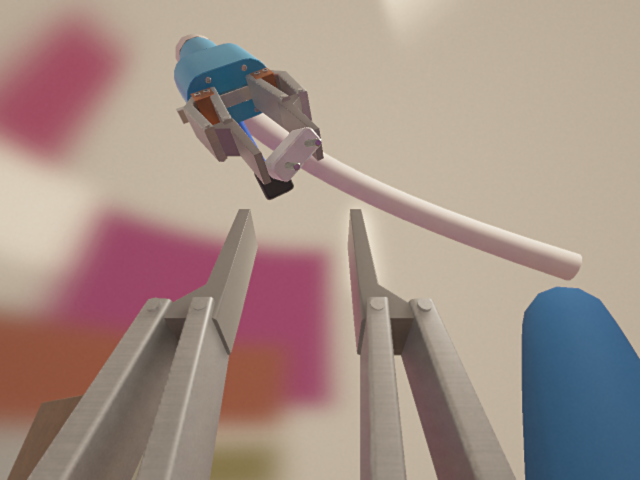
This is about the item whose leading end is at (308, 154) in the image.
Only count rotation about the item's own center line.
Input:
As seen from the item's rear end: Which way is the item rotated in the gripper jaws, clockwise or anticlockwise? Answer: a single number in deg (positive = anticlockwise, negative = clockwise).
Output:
-24
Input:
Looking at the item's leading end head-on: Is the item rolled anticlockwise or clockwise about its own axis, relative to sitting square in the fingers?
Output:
anticlockwise
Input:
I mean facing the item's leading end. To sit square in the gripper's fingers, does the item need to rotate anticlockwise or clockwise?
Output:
clockwise
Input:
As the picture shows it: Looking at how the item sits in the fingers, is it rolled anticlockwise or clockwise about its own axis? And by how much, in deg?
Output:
anticlockwise, 24 degrees
